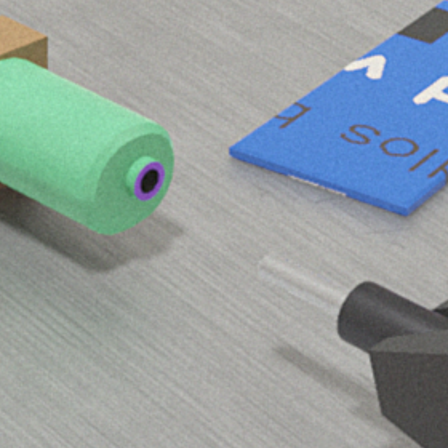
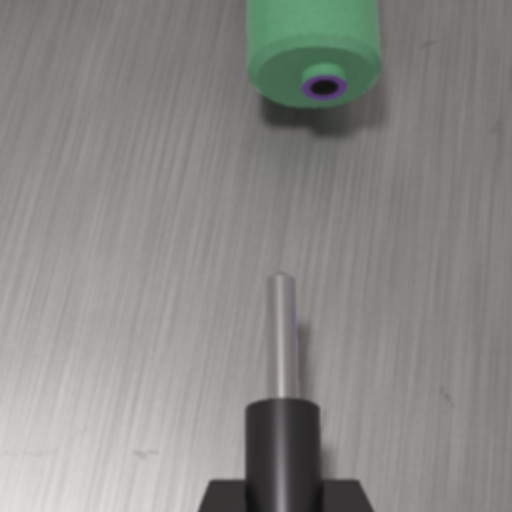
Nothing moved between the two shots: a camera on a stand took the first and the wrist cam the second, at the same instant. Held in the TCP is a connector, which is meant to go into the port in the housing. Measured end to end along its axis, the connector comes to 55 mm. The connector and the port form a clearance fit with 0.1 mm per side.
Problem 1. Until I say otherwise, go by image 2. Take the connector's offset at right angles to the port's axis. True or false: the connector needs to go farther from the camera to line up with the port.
True

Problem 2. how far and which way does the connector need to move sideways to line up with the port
6.9 mm right

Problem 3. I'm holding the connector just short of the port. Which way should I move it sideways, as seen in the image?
Right.
